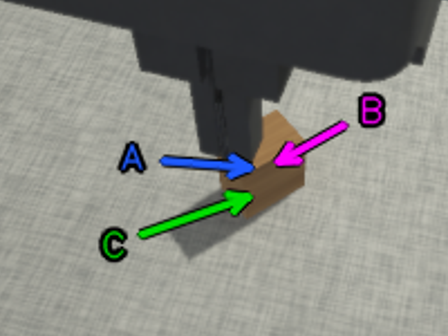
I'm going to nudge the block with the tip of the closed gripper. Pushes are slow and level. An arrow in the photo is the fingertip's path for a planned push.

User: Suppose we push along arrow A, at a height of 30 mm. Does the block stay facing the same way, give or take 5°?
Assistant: No
